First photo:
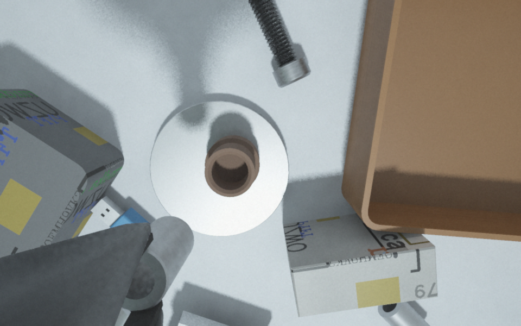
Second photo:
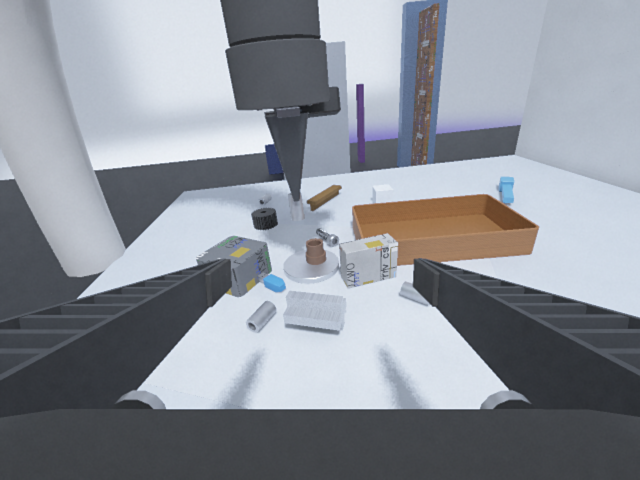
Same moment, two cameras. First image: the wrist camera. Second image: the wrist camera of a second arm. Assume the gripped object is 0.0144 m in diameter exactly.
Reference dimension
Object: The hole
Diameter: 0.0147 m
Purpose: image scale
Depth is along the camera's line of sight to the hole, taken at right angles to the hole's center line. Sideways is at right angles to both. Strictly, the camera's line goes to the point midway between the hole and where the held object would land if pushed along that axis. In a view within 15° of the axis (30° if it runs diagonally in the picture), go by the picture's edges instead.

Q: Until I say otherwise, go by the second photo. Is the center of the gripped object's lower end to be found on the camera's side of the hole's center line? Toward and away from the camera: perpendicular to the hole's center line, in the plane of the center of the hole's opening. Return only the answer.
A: Yes
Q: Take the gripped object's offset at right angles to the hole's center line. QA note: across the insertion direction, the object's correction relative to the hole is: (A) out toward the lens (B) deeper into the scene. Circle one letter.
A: B
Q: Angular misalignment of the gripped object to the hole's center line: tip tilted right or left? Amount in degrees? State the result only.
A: Right, 0.8 deg
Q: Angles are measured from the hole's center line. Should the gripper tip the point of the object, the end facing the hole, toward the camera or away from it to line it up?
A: Away from it
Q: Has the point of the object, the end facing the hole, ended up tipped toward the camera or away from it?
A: Toward the camera
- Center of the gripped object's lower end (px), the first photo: (169, 239)
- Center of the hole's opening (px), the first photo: (229, 173)
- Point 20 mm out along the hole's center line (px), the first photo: (224, 187)
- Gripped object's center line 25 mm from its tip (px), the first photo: (138, 275)
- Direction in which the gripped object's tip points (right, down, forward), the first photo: [0.00, -0.09, 1.00]
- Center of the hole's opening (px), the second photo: (314, 242)
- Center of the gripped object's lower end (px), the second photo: (298, 219)
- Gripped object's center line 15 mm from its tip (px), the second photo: (296, 205)
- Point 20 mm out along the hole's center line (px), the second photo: (312, 226)
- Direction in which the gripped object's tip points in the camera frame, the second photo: [0.11, 0.93, 0.35]
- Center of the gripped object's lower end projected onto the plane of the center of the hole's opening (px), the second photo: (301, 248)
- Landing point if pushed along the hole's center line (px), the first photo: (192, 200)
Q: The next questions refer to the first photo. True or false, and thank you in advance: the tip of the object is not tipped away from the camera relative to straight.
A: False
